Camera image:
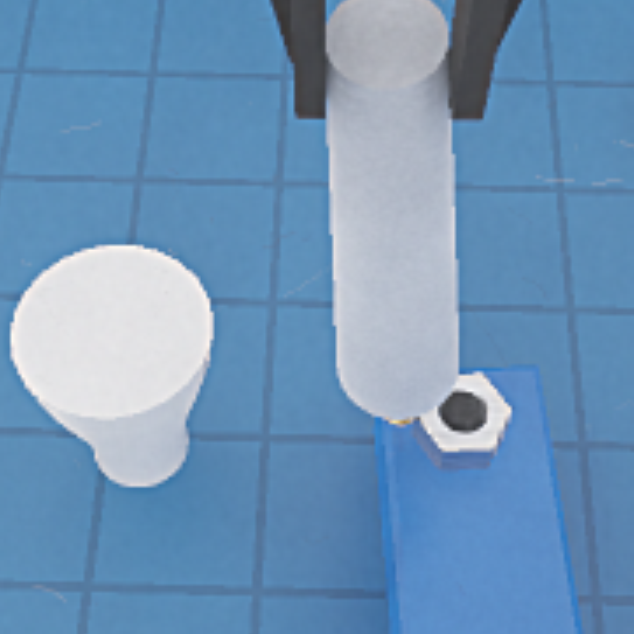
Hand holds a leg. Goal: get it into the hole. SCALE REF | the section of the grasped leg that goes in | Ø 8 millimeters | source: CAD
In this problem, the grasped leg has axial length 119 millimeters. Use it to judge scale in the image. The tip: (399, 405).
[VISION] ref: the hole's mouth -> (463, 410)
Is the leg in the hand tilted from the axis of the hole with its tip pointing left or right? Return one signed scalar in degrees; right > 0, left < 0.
2
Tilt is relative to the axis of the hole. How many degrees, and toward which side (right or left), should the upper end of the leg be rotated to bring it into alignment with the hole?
2° to the right
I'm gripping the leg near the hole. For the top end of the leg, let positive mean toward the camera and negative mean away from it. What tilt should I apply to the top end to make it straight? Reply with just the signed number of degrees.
-9
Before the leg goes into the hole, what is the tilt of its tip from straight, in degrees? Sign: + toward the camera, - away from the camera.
-9°
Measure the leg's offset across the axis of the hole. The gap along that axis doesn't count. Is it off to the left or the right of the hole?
left
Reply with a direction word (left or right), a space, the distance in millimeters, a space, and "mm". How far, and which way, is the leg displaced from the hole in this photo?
left 12 mm
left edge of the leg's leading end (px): (379, 402)
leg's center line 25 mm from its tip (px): (397, 357)
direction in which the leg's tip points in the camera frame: [0.06, 0.42, 0.90]
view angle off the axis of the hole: 28 degrees
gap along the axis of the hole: 1 mm
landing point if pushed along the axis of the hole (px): (399, 409)
